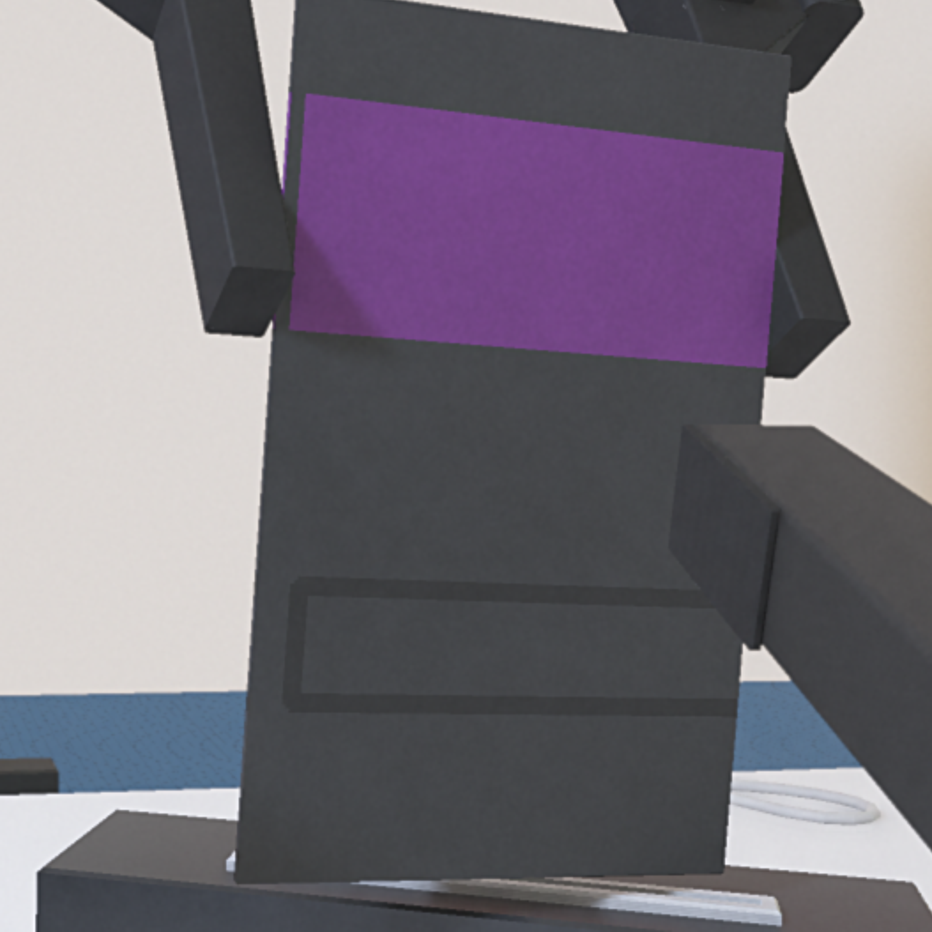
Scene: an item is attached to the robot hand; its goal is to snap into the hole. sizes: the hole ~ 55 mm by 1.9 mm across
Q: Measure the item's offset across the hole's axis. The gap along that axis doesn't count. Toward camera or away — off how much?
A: 11.4 mm toward the camera.
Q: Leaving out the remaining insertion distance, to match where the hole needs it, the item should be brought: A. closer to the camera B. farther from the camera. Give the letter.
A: B
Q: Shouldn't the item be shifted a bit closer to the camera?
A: No
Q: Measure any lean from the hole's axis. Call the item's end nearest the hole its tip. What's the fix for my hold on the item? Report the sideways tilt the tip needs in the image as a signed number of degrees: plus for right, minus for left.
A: 2.8°
